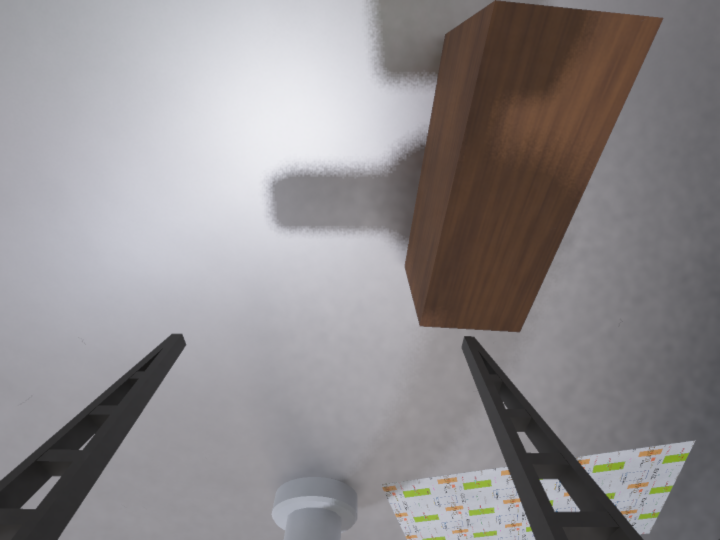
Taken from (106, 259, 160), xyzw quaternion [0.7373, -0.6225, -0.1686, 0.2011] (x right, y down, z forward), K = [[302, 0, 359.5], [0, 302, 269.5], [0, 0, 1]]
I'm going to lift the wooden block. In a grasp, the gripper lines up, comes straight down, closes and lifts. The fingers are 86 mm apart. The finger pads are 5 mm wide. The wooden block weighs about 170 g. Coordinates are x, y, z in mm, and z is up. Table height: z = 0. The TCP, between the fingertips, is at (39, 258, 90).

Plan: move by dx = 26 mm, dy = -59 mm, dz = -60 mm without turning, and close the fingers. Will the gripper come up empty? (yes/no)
no
